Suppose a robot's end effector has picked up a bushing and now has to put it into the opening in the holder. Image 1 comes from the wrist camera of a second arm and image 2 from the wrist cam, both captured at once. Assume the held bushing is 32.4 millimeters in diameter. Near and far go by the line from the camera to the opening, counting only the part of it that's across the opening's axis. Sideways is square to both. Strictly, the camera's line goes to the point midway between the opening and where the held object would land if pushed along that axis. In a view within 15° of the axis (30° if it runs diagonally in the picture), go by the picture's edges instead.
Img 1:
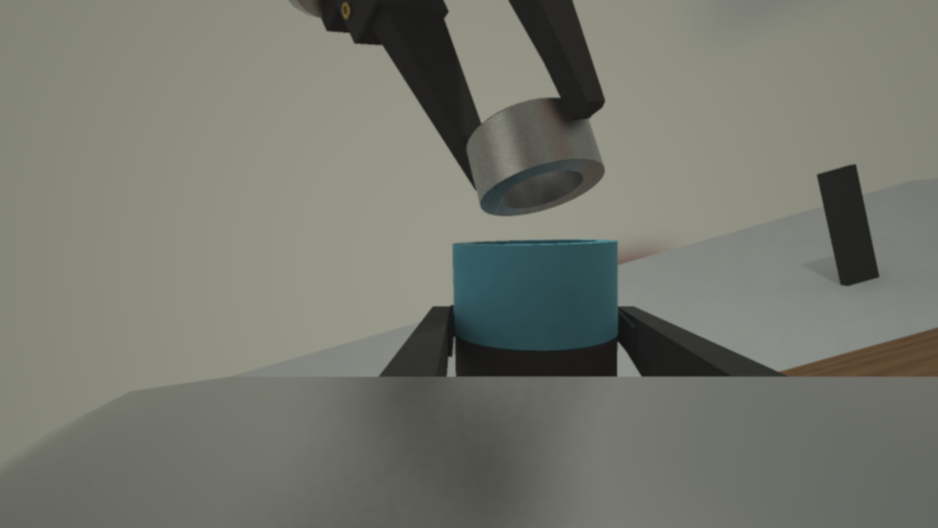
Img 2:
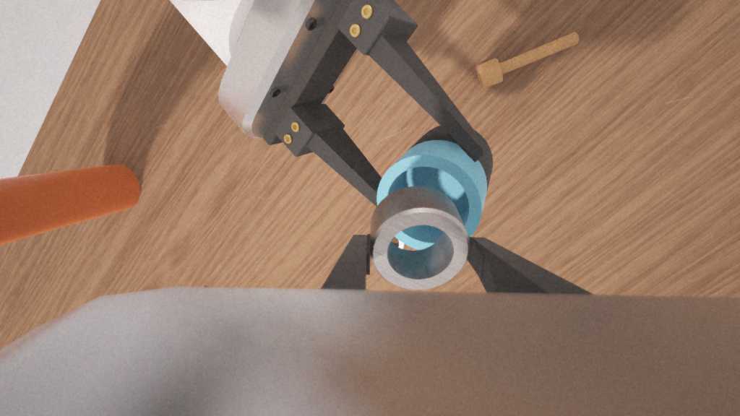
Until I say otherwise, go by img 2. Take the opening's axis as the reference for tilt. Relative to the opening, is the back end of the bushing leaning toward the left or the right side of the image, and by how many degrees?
Toward the right side, 21 degrees
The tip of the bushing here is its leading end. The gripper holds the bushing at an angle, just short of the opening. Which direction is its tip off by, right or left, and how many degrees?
Left, 21 degrees
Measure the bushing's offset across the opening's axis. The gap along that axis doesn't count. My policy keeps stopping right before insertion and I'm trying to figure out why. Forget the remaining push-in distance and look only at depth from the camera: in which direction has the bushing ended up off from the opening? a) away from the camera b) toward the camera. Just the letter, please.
a
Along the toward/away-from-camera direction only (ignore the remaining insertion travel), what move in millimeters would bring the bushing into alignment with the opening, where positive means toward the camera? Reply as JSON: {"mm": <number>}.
{"mm": 2.6}
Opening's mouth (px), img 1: (532, 241)
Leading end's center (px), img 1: (541, 190)
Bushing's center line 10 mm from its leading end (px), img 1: (531, 156)
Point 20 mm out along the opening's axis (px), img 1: (531, 162)
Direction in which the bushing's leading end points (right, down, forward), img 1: [0.22, 0.95, -0.24]
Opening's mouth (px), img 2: (426, 206)
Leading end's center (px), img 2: (414, 226)
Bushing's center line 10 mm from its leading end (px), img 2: (417, 241)
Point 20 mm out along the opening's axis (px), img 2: (412, 229)
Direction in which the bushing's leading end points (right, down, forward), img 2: [0.01, -0.47, 0.88]
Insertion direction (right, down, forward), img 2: [0.37, -0.41, 0.83]
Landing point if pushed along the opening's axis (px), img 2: (423, 211)
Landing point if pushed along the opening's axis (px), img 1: (542, 241)
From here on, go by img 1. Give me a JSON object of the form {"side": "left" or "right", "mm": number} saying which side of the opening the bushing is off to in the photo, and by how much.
{"side": "right", "mm": 2.4}
